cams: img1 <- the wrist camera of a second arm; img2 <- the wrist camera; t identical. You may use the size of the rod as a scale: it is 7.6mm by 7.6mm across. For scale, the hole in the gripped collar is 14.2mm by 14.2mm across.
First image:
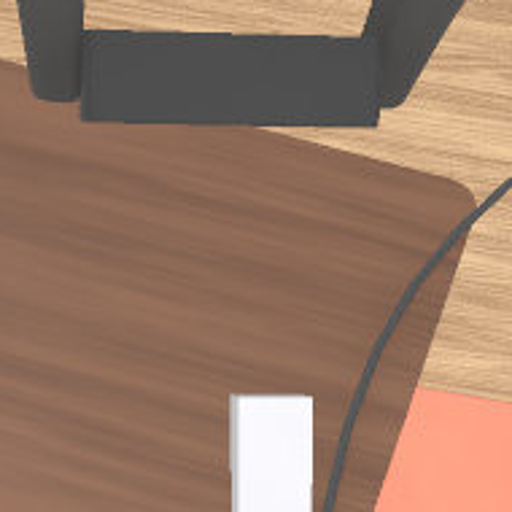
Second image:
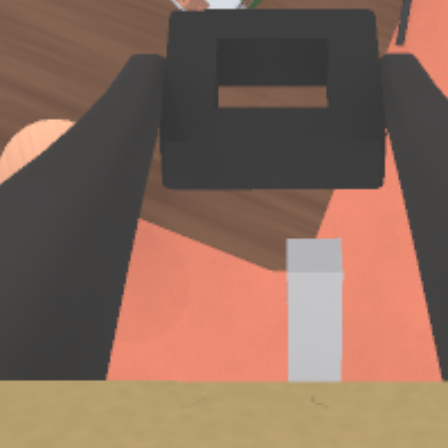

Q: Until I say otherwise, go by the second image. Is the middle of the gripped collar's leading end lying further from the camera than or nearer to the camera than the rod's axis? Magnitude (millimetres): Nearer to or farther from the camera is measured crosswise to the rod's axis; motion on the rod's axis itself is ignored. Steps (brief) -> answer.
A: The second image: leading end at (272, 120), rod at (314, 255)
The first image: leading end at (220, 125), rod at (270, 396)
Let g be the gap along the axis, d the offset away from the second image's camera, and s the offset to the right in the second image
s ≈ -5.5 mm
In the second image it looks 17.1 mm out along the axis: 0.78 g + 0.63 d + 0.01 s = 17.1
In the first image it looks 26.2 mm out along the axis: 1.0 g + 0.04 d = 26.2
Solving: g = 26.4 mm, d = -5.5 mm
Answer: 5.5 mm nearer
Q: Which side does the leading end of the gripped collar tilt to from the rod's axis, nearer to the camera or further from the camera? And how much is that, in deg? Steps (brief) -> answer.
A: Leading end at (272, 120)
10 mm back along its center line: (272, 58)
If it were straight, that would be at (271, 53)
The difference has a component of 4.1 px nearer to the camera
At about 4.18 px/mm, that's 4.1 / 4.18 = 1.0 mm
Its tail end leans asin(1.0 / 10) = 6° that way, so its leading end points further from the camera
Answer: 6 degrees further
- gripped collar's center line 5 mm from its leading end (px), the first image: (221, 71)
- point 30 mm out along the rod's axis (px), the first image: (270, 94)
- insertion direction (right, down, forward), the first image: [0.00, 0.98, 0.20]
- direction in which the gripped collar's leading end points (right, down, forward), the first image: [-0.02, 0.96, 0.30]
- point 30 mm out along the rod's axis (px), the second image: (314, 73)
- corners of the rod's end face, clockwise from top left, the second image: (286, 238), (340, 238), (342, 272), (287, 272)
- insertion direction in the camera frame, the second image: [0.03, 0.86, 0.52]
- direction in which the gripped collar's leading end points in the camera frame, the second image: [0.02, 0.80, 0.60]
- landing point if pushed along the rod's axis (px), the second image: (275, 281)
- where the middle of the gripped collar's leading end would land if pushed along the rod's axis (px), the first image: (222, 399)
